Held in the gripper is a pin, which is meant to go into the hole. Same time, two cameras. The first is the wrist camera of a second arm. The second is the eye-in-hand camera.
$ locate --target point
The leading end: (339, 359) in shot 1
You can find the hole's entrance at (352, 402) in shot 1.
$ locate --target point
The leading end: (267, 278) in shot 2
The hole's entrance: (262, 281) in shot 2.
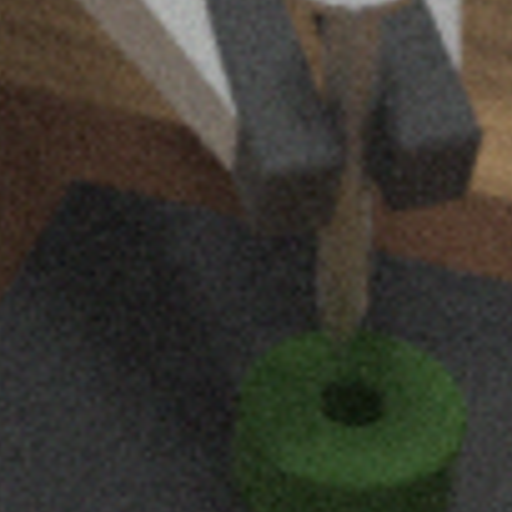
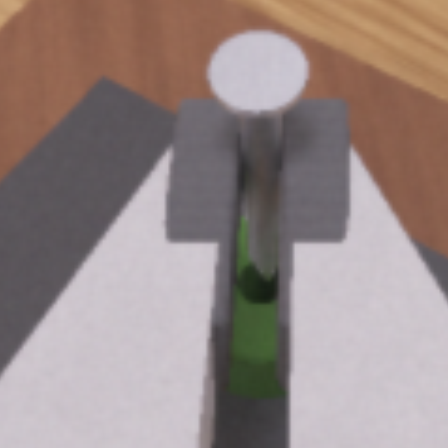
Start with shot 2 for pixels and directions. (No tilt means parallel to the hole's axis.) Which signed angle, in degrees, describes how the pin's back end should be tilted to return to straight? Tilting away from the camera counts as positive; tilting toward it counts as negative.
+4°
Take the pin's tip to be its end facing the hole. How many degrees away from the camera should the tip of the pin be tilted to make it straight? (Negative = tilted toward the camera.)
-4°
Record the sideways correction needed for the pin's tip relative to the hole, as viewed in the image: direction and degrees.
Right, 3°
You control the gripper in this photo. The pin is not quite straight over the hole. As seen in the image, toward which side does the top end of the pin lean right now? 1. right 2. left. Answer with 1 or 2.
1
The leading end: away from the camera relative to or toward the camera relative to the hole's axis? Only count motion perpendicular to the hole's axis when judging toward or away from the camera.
toward
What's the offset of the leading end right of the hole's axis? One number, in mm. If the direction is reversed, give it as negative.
+0.6
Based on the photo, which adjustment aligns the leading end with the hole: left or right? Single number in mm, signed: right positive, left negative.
-0.6
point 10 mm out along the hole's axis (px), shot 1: (366, 310)
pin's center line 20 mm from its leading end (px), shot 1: (347, 154)
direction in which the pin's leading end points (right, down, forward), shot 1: [0.11, 0.74, 0.66]
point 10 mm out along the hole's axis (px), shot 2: (254, 227)
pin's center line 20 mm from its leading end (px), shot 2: (262, 169)
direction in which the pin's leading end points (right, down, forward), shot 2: [0.00, 0.71, 0.70]
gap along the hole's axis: 3.4 mm
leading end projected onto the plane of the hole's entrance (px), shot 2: (270, 295)
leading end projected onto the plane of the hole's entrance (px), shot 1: (335, 389)
